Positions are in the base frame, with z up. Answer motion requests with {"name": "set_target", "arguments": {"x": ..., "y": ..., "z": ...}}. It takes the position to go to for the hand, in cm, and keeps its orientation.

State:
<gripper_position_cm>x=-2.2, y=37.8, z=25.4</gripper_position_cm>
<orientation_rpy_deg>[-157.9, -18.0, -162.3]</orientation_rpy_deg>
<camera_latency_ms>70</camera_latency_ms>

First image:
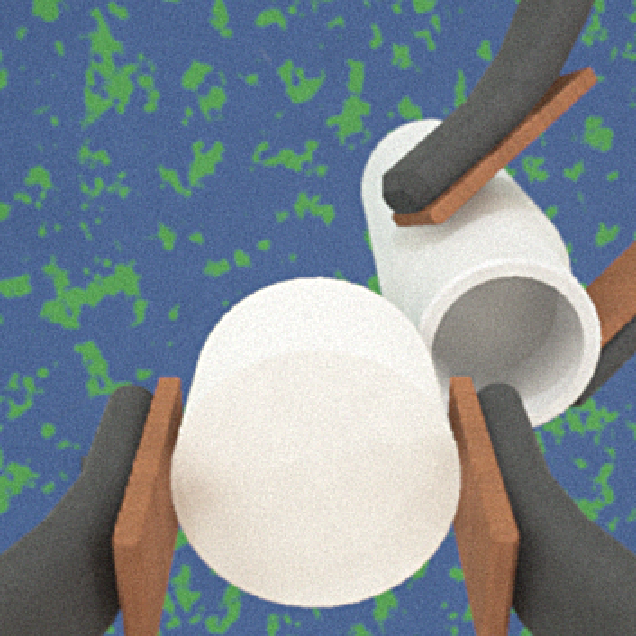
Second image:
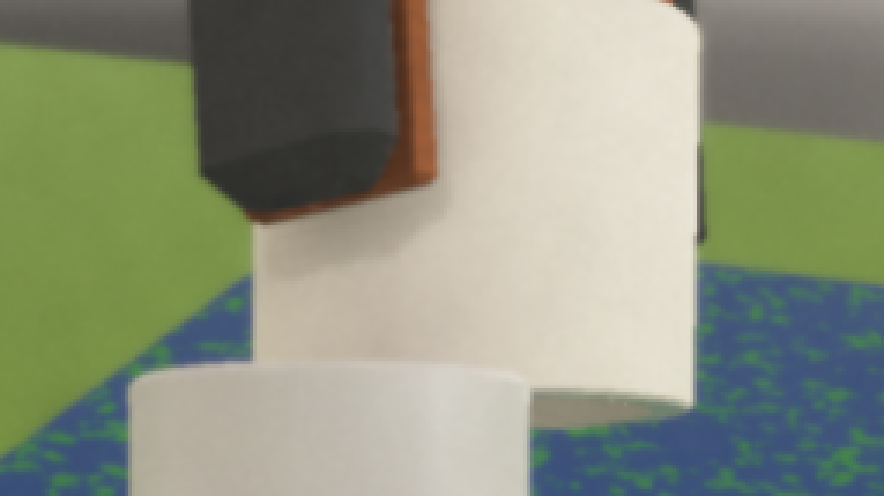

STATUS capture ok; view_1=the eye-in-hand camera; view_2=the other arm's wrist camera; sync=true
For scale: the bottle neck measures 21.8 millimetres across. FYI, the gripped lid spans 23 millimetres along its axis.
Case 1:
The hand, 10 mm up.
{"name": "set_target", "arguments": {"x": -2.2, "y": 37.8, "z": 26.4}}
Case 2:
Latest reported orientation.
[-157.9, -18.0, -162.3]
